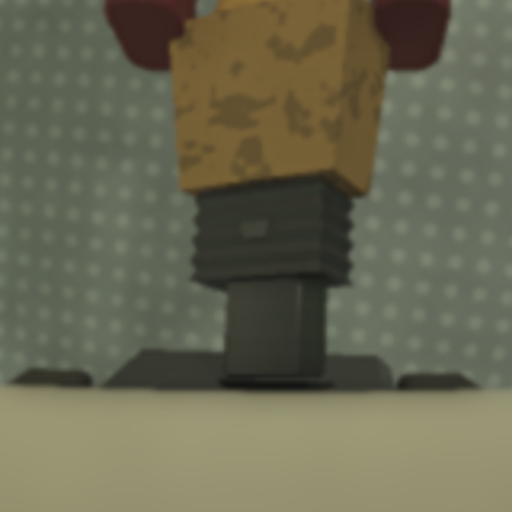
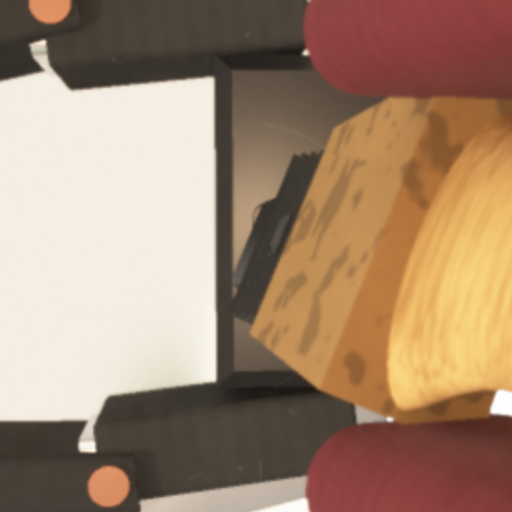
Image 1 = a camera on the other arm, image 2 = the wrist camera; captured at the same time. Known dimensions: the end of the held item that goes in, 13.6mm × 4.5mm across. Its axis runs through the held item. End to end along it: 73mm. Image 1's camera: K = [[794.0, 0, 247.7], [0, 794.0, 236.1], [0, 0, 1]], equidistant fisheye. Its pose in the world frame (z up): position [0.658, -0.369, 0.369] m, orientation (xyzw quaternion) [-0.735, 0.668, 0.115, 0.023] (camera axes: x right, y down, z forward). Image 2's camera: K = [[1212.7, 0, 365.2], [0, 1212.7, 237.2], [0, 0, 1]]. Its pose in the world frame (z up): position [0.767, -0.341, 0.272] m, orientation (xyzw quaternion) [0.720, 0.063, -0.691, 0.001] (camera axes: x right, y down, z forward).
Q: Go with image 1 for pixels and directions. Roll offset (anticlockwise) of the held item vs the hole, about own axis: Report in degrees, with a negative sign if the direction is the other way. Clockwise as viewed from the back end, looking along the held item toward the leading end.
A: -24
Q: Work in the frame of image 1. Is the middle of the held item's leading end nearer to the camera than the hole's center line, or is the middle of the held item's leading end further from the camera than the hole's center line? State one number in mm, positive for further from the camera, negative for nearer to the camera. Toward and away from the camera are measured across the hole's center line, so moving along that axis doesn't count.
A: -1.7
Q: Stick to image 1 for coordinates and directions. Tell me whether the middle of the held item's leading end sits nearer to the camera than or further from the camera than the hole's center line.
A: nearer
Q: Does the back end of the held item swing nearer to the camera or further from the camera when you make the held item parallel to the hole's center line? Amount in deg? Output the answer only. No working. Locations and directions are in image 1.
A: 19° nearer
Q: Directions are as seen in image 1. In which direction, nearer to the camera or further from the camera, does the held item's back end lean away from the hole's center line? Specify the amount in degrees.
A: 19° further
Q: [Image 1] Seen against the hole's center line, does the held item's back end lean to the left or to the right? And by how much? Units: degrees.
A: 2° right
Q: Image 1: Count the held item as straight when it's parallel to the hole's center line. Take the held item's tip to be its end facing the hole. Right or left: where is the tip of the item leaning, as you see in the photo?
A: left
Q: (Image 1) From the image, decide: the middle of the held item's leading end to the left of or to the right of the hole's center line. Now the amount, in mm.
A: 1.0 mm left
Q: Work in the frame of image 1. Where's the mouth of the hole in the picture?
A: (275, 386)
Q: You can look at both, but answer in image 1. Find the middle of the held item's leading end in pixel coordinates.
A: (267, 376)
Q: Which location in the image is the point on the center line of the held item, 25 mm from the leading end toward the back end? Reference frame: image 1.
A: (275, 179)
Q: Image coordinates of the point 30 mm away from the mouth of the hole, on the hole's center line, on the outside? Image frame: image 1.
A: (276, 141)
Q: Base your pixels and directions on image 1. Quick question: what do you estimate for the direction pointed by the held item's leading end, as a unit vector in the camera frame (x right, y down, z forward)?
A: [-0.05, 0.97, -0.25]
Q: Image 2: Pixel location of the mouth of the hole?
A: (278, 255)
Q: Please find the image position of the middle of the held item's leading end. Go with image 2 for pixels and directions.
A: (263, 248)
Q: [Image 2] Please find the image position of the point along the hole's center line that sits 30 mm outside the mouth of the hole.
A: (283, 262)
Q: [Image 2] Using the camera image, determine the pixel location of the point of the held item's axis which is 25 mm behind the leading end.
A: (350, 253)
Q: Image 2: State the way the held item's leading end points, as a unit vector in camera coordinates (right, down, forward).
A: [-0.41, -0.01, 0.91]
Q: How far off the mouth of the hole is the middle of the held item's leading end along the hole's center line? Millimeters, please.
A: 1.8 mm
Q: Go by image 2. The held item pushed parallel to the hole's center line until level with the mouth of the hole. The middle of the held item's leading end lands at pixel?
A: (263, 248)
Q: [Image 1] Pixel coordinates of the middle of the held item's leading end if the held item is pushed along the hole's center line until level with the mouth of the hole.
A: (267, 390)
